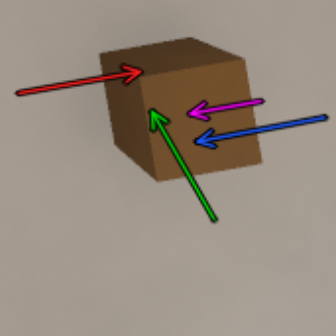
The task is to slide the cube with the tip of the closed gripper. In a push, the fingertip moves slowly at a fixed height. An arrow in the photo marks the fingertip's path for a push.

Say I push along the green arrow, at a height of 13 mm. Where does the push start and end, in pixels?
From (214, 219) to (152, 112)

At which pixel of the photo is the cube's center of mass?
(175, 104)

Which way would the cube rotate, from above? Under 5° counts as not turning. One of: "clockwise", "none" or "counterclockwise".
clockwise
